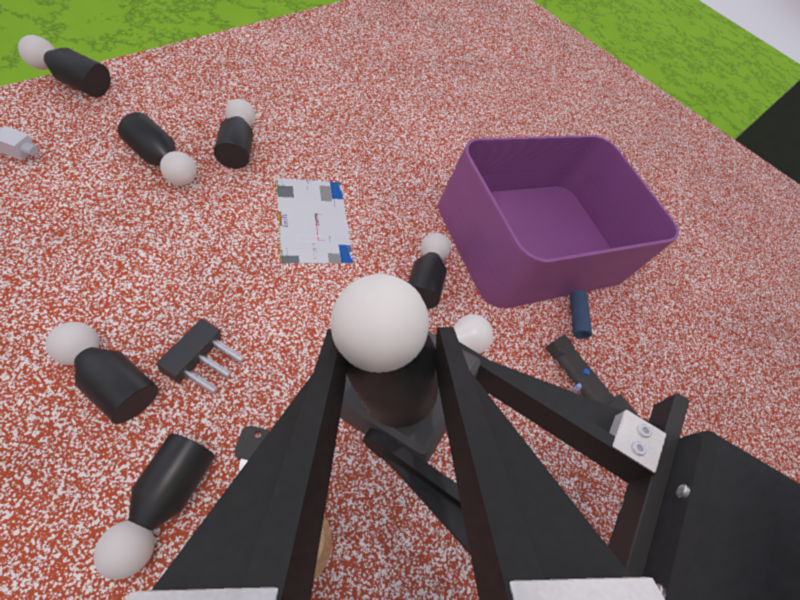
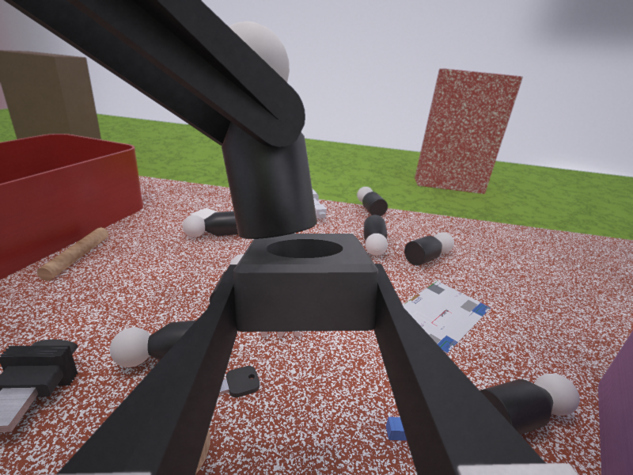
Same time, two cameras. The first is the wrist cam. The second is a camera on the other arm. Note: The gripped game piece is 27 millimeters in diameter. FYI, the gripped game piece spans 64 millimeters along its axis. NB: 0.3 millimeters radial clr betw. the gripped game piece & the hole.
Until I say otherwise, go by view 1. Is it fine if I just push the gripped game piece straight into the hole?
Not yet. Swing the gripped game piece's tail end 6° to the right and 7° away from the viewer, pivoting on its leading end. Shift the gripped game piece 1.4 mm to the right and 9.6 mm away from the viewer. Then push it straight in.
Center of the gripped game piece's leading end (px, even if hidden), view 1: [399, 389]
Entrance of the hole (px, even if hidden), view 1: [403, 373]
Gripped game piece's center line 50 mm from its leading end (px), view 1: [381, 326]
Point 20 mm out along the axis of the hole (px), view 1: [404, 347]
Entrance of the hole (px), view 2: [304, 247]
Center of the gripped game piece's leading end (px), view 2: [278, 229]
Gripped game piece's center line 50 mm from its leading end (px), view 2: [252, 74]
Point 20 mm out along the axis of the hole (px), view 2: [304, 191]
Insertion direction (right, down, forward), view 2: [0.00, 0.98, 0.22]
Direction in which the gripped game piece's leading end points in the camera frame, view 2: [0.14, 0.97, 0.20]
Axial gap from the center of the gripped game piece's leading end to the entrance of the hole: 7.3 mm
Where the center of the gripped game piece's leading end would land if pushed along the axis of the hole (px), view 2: [278, 250]
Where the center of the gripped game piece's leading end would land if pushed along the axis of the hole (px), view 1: [399, 397]
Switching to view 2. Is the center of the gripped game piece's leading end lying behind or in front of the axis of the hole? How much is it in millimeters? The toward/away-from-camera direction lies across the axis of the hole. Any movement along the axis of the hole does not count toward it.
In front, 3.3 mm
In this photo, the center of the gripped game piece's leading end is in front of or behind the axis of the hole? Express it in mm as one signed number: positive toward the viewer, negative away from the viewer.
3.3
